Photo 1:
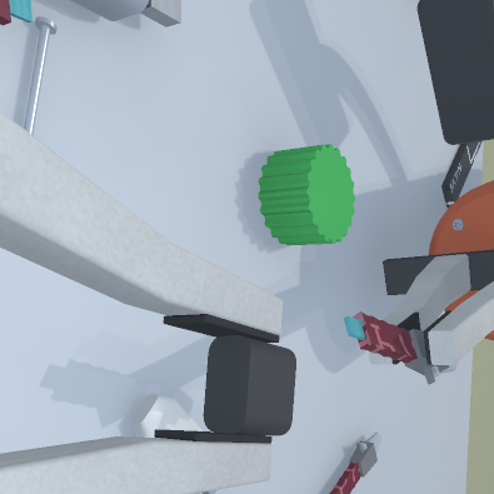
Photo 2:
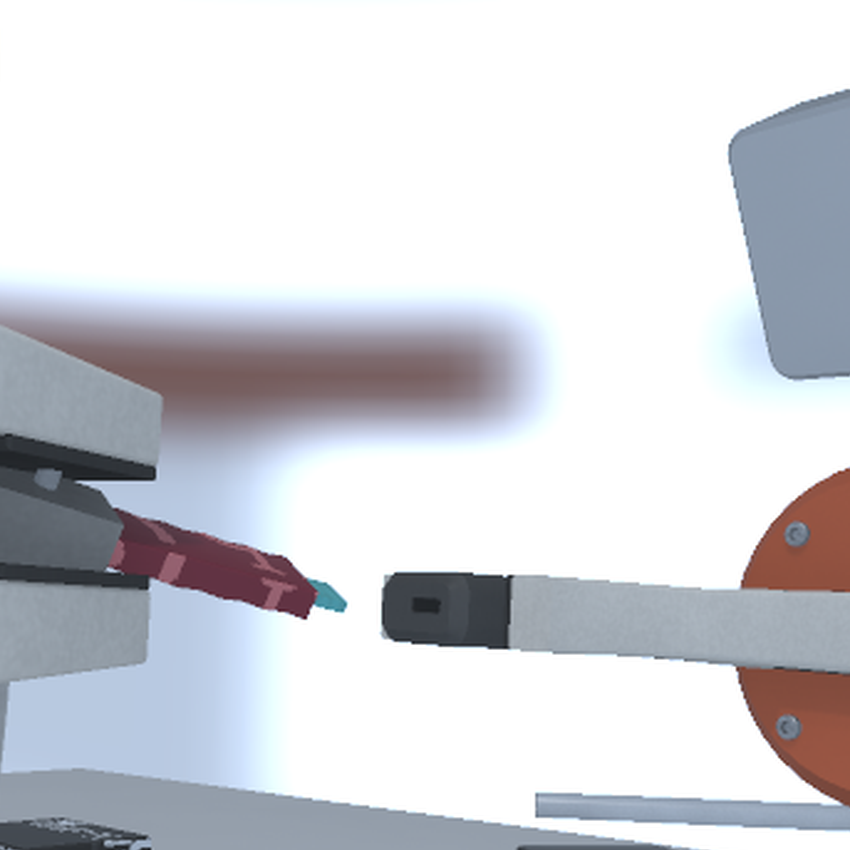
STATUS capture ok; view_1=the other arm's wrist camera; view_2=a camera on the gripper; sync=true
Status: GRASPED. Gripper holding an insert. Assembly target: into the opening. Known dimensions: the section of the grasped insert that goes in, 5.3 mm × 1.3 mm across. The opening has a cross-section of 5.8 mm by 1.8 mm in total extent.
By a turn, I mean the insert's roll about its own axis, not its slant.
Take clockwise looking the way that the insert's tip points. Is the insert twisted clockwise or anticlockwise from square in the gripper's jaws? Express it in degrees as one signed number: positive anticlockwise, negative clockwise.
-25.1
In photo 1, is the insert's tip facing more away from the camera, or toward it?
toward
